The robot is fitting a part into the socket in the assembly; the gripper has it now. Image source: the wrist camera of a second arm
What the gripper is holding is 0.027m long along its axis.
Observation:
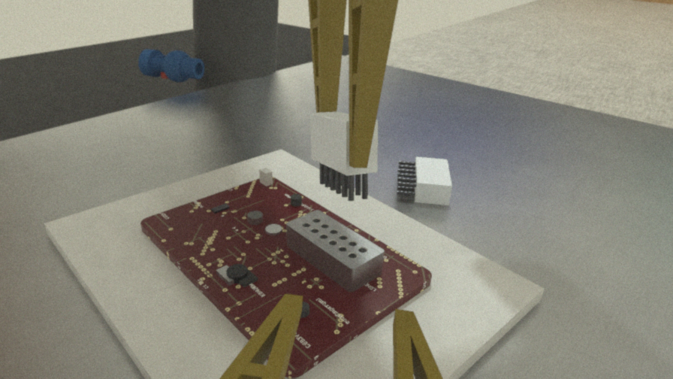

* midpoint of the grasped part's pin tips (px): [342, 190]
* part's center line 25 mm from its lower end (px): [341, 120]
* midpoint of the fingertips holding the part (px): [340, 158]
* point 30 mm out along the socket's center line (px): [336, 163]
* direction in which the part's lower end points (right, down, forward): [0.01, 0.97, 0.25]
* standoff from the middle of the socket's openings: 18 mm
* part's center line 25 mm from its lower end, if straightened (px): [345, 124]
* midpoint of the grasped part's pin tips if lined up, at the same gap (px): [335, 193]
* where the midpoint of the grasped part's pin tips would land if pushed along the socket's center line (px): [340, 233]

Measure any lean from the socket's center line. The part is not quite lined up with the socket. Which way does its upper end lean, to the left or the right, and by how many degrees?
To the left, 3°

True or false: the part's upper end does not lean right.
true

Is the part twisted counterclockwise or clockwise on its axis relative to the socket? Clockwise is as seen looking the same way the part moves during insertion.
clockwise

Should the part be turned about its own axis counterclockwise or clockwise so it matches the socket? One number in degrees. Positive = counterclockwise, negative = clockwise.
19

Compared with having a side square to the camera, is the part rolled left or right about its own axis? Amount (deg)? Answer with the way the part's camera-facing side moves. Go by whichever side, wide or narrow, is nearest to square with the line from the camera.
right, 24°

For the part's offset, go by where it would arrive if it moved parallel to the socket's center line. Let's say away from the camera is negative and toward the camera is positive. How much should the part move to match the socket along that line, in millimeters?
+2 mm

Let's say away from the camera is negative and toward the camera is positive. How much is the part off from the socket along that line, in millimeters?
-2 mm

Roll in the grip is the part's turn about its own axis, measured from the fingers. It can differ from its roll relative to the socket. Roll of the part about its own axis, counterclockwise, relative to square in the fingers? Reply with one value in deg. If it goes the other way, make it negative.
6

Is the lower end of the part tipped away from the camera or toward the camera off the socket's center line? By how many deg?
toward, 14°

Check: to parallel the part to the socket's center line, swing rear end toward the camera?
yes
